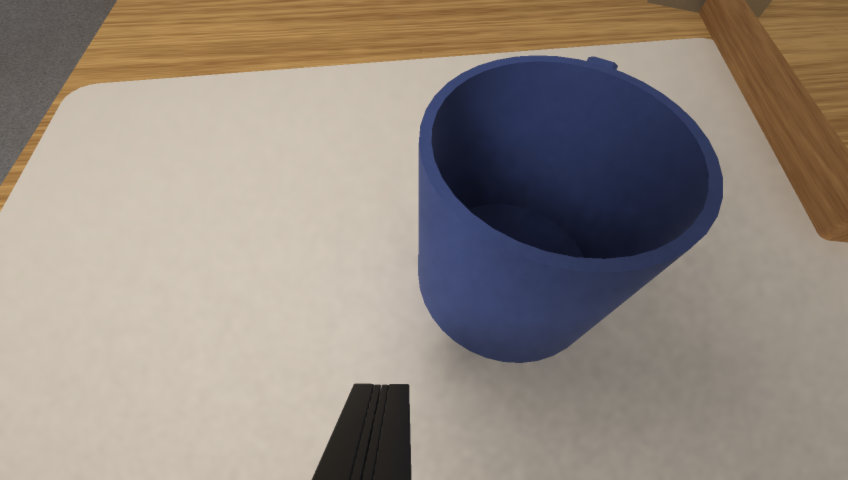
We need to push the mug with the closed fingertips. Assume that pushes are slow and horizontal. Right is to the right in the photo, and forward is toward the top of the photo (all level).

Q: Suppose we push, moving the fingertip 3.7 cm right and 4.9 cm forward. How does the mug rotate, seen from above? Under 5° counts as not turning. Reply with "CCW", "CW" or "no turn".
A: no turn

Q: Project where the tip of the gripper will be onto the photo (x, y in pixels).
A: (497, 257)

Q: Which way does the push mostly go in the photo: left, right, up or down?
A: up

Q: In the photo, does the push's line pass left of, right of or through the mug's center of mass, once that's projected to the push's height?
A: Through it

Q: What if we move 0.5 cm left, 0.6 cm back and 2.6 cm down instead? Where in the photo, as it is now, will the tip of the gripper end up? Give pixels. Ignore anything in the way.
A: (371, 444)

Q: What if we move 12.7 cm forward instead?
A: (398, 105)

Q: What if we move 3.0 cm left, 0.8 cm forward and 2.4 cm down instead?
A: (298, 395)

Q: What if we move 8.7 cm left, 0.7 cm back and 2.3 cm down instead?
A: (107, 446)

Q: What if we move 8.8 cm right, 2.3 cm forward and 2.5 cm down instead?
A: (630, 355)
